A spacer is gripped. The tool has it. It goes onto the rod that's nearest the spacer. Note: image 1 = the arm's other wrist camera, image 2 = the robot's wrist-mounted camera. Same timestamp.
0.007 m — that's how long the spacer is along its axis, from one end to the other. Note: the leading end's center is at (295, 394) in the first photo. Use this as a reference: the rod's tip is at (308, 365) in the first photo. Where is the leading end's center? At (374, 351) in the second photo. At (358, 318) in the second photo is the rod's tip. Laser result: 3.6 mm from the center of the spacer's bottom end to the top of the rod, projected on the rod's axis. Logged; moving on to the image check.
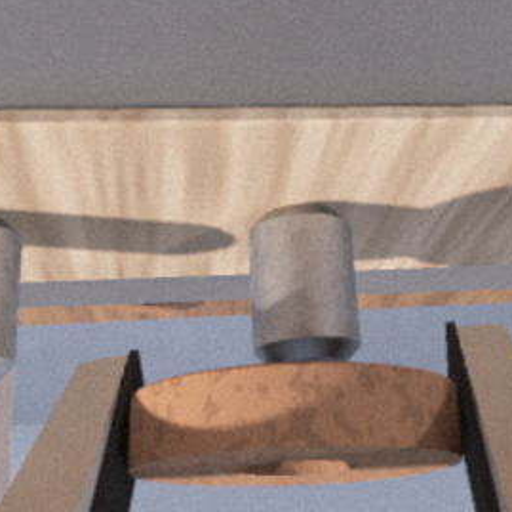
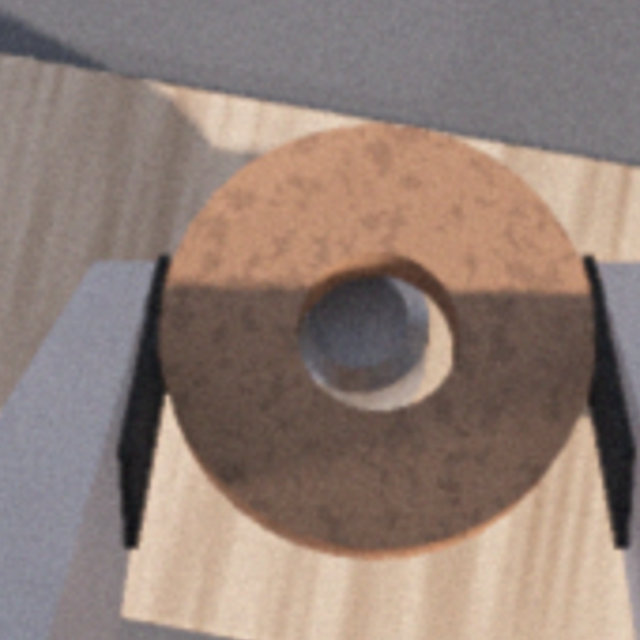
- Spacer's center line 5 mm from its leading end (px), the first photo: (296, 444)
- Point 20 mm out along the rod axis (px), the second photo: (355, 253)
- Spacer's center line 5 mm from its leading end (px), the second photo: (377, 337)
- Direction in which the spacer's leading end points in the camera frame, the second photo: [-0.04, 0.27, 0.96]
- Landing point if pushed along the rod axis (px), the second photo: (374, 361)
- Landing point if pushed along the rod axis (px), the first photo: (293, 360)
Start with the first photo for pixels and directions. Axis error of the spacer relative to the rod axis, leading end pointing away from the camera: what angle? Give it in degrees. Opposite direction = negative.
0
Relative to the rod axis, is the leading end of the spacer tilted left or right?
Right
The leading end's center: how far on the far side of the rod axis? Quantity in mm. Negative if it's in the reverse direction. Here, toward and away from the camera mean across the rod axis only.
-4
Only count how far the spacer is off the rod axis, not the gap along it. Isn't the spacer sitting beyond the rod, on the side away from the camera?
No
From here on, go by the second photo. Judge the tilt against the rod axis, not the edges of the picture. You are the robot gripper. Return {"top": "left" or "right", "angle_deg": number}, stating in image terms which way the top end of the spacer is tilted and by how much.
{"top": "right", "angle_deg": 2}
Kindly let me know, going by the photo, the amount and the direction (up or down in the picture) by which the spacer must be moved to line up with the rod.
Up, 4 mm
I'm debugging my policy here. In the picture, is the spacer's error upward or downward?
Downward
